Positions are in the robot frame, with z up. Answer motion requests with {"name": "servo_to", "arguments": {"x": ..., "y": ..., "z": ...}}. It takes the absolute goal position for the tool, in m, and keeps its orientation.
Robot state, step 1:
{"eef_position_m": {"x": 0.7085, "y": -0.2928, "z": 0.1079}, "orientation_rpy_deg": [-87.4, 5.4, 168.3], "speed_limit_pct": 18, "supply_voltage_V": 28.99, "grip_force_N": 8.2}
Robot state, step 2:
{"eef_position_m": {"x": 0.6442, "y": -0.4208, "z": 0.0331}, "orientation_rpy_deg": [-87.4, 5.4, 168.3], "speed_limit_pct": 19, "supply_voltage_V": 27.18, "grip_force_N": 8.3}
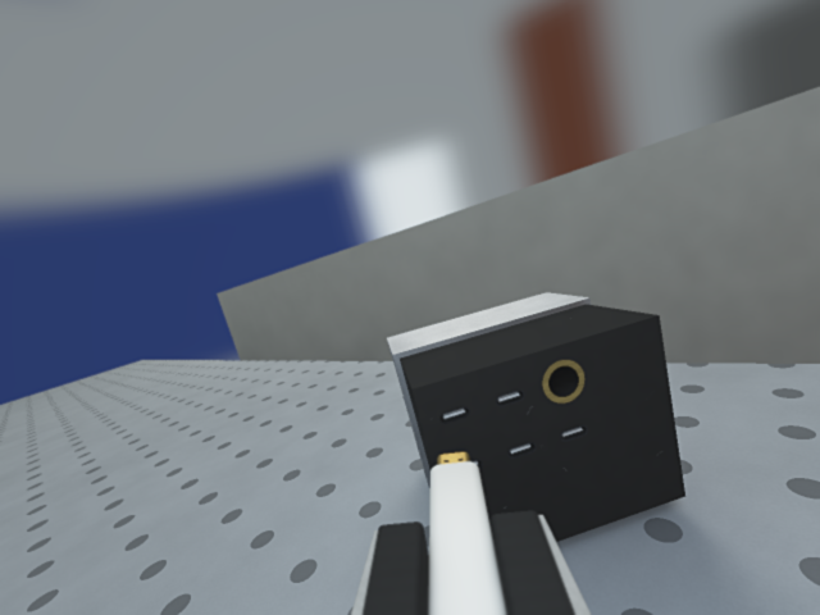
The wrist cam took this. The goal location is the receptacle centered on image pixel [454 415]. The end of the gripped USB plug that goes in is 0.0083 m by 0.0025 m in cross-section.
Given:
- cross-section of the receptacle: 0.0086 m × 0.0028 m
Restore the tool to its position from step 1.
{"name": "servo_to", "arguments": {"x": 0.7085, "y": -0.2928, "z": 0.1079}}

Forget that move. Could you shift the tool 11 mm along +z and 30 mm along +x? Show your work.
Now at {"x": 0.6442, "y": -0.4208, "z": 0.0331}
Move by {"x": 0.0300, "y": 0.0000, "z": 0.0110}
x: 0.6442 + 0.0300 = 0.6742
y: -0.4208 + 0.0000 = -0.4208
z: 0.0331 + 0.0110 = 0.0441
Answer: {"name": "servo_to", "arguments": {"x": 0.6742, "y": -0.4208, "z": 0.0441}}

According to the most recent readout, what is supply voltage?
27.18 V
